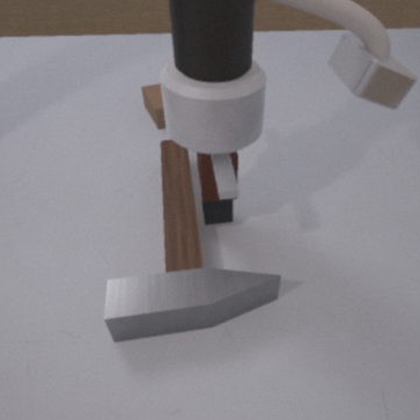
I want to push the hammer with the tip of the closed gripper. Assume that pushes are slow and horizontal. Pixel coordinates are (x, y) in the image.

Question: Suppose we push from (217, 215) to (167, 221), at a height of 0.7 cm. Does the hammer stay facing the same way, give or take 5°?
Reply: No
